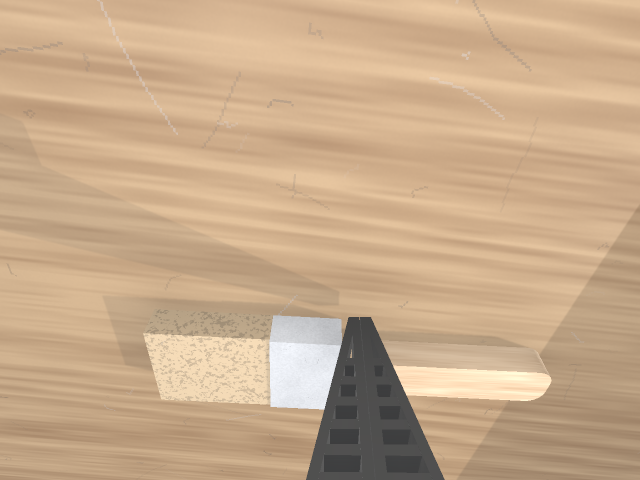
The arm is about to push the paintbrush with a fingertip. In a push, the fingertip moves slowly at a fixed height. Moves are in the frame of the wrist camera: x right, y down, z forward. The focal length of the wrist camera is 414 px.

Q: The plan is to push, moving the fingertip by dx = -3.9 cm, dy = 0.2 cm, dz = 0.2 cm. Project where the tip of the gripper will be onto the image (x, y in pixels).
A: (250, 328)

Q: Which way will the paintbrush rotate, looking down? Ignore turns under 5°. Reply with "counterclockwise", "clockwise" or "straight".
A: straight
